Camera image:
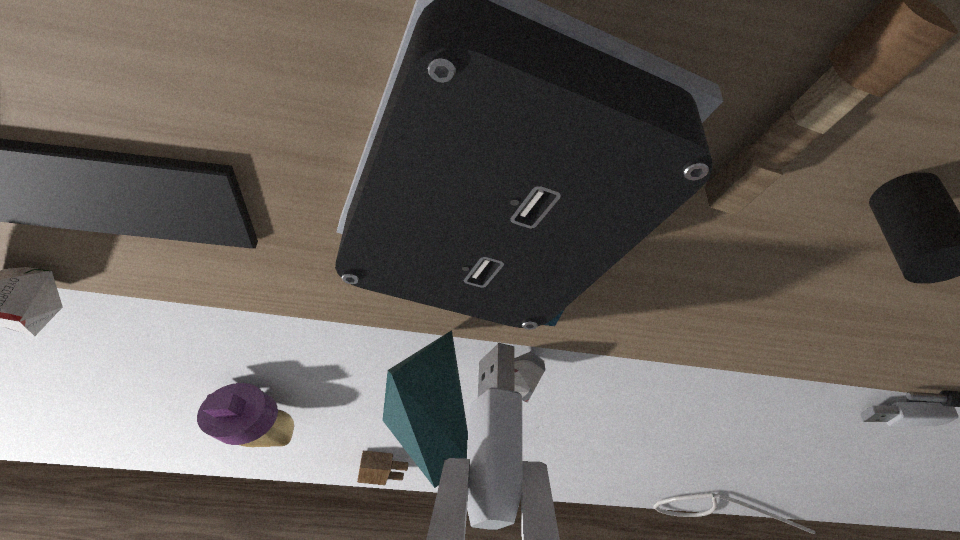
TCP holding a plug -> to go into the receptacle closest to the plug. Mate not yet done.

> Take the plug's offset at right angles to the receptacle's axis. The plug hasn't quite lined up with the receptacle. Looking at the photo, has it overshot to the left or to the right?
It has overshot to the right.
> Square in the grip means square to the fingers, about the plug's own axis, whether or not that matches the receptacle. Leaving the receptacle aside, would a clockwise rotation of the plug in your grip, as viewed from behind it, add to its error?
Yes
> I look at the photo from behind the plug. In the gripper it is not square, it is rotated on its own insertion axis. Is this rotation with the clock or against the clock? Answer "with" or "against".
with
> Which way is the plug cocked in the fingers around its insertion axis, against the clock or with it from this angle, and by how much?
With the clock, 24.4°
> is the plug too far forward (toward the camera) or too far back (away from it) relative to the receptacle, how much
too far forward, 2.7 mm
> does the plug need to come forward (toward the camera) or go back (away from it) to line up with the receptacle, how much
back, 2.7 mm
